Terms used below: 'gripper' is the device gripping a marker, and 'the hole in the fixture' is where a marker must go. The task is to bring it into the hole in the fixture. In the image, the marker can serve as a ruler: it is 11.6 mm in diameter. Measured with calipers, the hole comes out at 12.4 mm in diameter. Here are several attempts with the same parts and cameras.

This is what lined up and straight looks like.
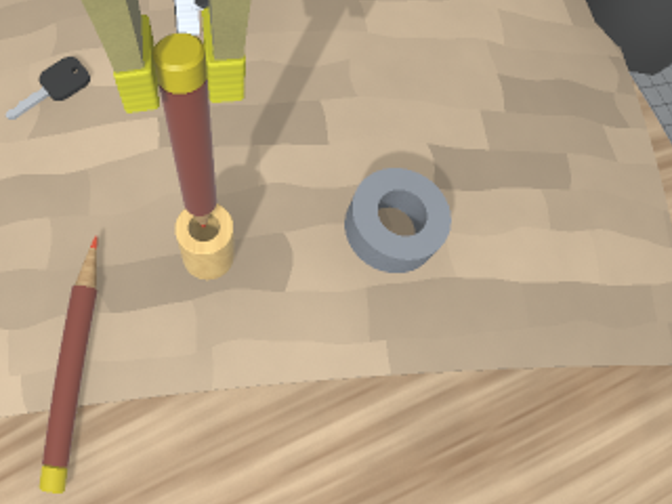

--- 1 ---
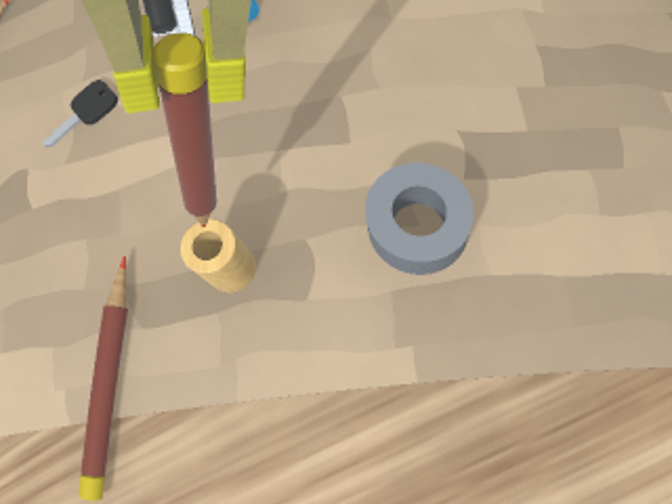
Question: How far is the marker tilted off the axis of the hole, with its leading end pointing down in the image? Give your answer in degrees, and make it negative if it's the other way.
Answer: 2
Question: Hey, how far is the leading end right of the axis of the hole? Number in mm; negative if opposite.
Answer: 0.3
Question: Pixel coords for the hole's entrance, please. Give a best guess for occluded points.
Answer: [207, 245]

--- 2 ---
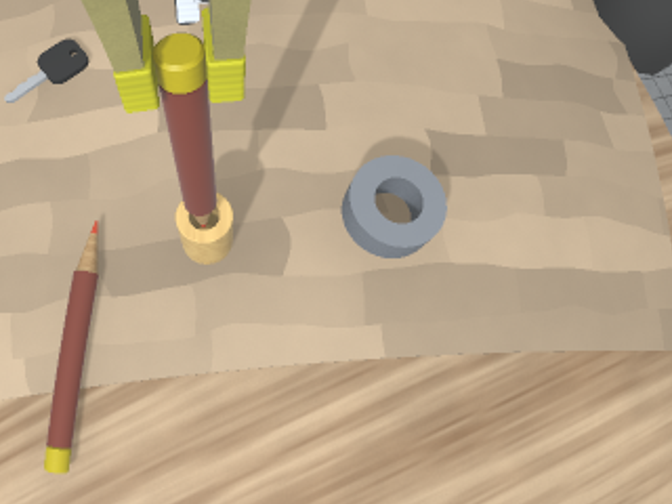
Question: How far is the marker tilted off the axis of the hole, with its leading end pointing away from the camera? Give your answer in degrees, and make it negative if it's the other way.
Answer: -4
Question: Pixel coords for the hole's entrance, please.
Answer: [204, 215]

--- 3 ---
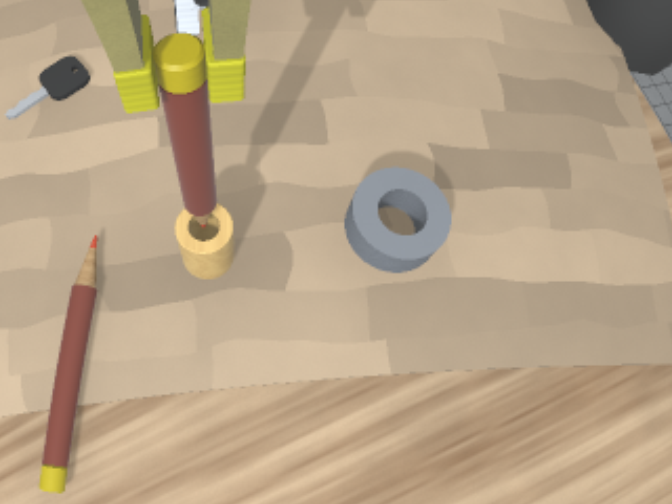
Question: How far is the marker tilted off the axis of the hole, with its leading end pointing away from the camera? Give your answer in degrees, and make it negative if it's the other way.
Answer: 0
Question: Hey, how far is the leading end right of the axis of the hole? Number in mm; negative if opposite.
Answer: 0.0
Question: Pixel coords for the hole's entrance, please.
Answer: [203, 226]

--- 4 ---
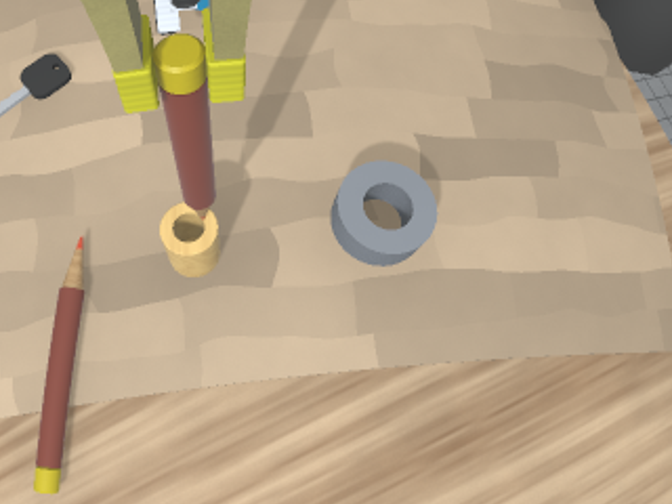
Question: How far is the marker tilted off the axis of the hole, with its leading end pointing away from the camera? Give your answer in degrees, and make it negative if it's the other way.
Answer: -1
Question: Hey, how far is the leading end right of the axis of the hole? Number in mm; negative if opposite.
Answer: 6.1
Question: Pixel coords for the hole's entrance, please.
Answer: [188, 227]

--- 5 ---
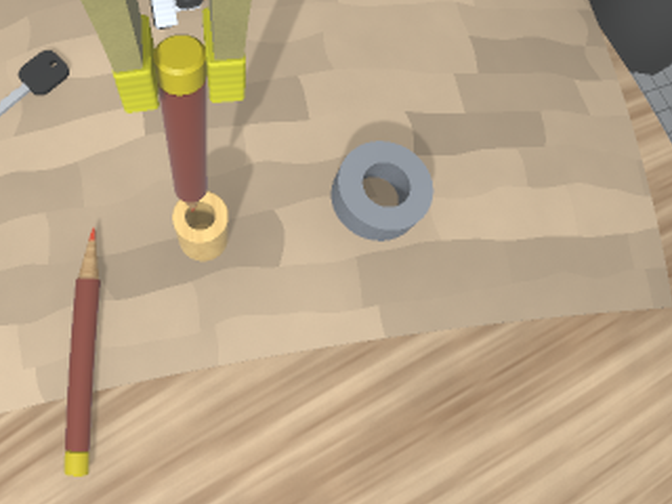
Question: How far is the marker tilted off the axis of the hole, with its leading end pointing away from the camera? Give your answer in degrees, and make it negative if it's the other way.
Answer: -1
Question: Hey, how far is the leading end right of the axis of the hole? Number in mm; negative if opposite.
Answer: -2.5
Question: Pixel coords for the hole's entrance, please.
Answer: [200, 215]

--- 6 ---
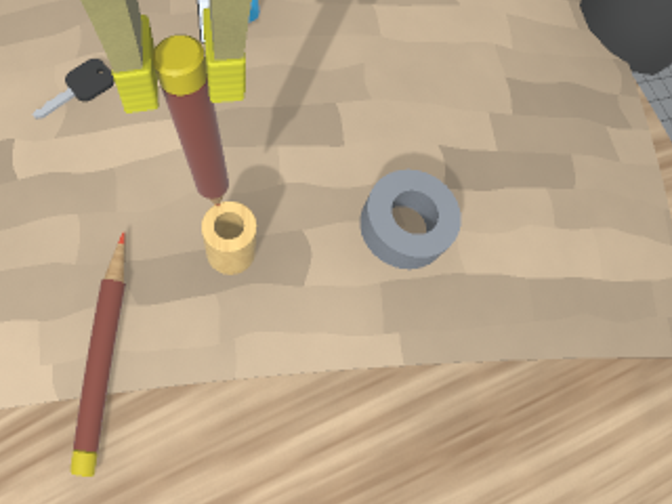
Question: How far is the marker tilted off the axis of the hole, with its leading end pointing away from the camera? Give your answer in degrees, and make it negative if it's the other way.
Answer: 4
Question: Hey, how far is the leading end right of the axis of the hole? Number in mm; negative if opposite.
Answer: -3.6
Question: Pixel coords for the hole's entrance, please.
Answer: [229, 225]

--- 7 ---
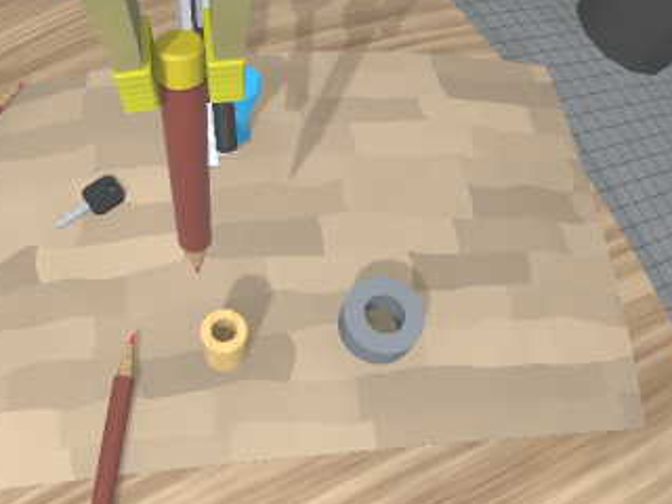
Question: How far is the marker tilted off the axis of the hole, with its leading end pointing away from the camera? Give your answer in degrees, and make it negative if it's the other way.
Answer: -3
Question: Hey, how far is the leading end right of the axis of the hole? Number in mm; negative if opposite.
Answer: -7.3
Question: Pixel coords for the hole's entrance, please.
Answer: [223, 330]
